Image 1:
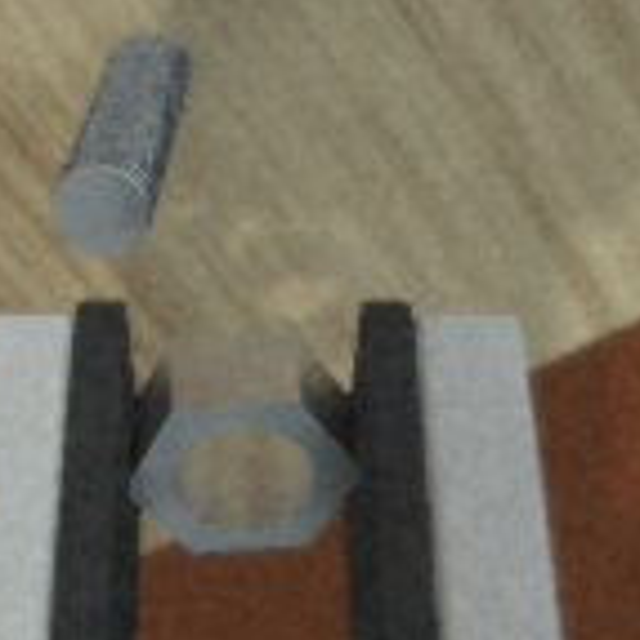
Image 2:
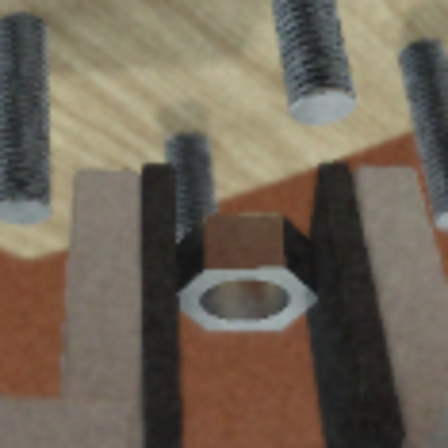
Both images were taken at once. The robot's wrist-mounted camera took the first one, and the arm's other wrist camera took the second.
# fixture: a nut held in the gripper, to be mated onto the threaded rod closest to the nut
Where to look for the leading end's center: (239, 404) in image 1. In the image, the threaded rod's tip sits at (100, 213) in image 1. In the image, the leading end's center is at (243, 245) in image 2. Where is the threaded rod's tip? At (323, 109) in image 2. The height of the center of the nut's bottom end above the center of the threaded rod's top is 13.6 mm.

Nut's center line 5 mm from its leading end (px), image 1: (243, 480)
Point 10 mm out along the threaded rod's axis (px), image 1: (69, 304)
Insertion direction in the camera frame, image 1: [0.06, -0.66, 0.75]
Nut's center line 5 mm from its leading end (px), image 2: (244, 299)
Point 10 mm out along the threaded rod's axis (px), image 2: (342, 212)
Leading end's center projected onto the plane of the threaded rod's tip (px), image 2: (224, 97)
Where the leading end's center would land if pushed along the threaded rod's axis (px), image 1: (256, 268)

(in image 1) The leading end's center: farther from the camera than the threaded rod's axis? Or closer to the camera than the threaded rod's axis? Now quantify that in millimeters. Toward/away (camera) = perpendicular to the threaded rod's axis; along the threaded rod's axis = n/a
1.3 mm farther

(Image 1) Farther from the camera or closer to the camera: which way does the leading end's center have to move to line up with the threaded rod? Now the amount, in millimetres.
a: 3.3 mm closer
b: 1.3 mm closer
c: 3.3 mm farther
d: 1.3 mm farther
b

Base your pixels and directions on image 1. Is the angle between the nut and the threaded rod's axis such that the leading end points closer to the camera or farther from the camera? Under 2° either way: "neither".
Closer

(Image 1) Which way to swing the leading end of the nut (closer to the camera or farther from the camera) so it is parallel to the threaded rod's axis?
Farther

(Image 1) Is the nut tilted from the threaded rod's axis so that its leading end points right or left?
Left

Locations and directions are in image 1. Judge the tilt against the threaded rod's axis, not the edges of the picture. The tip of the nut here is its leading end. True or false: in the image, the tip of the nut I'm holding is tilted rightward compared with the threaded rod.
False

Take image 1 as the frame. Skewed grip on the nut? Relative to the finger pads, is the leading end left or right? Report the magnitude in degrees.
2° left
